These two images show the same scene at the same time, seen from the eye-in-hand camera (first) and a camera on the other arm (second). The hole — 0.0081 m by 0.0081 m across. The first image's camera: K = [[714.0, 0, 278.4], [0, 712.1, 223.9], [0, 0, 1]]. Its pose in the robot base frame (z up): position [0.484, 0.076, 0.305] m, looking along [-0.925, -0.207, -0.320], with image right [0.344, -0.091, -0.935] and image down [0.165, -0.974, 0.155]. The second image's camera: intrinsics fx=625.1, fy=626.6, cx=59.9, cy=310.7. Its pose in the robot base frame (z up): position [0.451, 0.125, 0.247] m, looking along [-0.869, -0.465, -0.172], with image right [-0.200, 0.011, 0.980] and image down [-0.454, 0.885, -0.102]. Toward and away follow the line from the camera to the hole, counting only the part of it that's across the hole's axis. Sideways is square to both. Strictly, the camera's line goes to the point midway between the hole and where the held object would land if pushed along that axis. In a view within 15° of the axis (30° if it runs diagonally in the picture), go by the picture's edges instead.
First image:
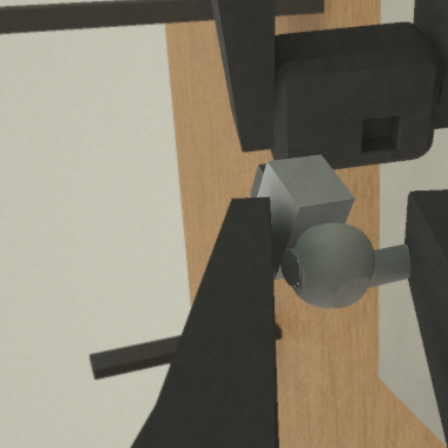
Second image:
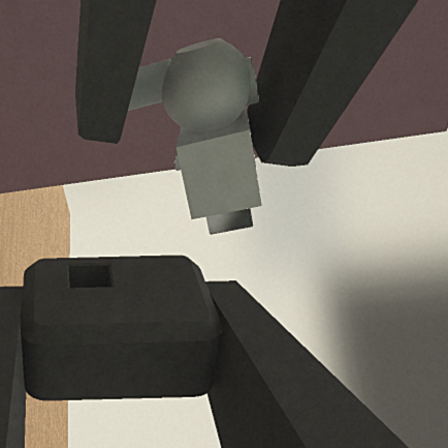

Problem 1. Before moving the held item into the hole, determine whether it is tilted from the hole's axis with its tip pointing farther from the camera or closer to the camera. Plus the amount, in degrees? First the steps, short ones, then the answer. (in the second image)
If it were straight, the held item would be seen about 63° from end-on
It's seen about 69° from end-on
Its tail end leans 69 - 63 = 6° farther from the camera, so its tip points closer to the camera
Answer: closer, 6°
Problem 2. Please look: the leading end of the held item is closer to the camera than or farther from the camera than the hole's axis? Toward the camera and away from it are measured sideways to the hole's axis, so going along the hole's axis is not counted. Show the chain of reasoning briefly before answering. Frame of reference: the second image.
The second image: tip at (231, 223), hole at (89, 274)
The first image: tip at (270, 176), hole at (381, 135)
Let g be the gap along the axis, d the offset away from the second image's camera, and s the offset to the right in the second image
s ≈ 25.8 mm
In the second image it looks 9.8 mm out along the axis: 0.84 g + 0.54 d - 0.07 s = 9.8
In the first image it looks -22.9 mm across the axis (right is positive): -0.64 d - 0.77 s = -22.9
Solving: g = 10.8 mm, d = 4.7 mm
Answer: farther
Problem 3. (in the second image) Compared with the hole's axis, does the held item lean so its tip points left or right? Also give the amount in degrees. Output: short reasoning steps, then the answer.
Tip at (231, 223)
30 mm back along its center line: (200, 56)
If it were straight, that would be at (258, 53)
The difference has a component of 55.5 px left
At about 6.32 px/mm, that's 55.5 / 6.32 = 8.8 mm
Its tail end leans asin(8.8 / 30) = 17° that way, so its tip points right
Answer: right, 17°
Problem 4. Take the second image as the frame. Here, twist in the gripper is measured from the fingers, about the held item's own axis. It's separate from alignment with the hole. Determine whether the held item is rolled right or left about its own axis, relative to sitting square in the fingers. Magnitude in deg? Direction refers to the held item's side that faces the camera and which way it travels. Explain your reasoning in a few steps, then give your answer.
Across its tip, its midline runs from (210, 227) to (252, 219)
Square in the fingers, that would run from (210, 229) to (251, 217)
So it's rolled about 17° left
Answer: left, 17°
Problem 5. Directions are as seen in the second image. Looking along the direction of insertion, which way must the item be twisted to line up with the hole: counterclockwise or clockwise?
counterclockwise
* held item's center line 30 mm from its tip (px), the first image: (345, 285)
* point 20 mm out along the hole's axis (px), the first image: (411, 187)
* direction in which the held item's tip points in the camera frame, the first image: [-0.44, -0.67, 0.59]
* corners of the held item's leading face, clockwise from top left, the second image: (210, 219), (251, 211), (253, 227), (209, 235)
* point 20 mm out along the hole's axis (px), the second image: (90, 179)
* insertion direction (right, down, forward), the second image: [0.02, 0.81, 0.59]
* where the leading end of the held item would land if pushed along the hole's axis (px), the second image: (223, 271)
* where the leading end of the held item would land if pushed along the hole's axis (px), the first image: (261, 149)
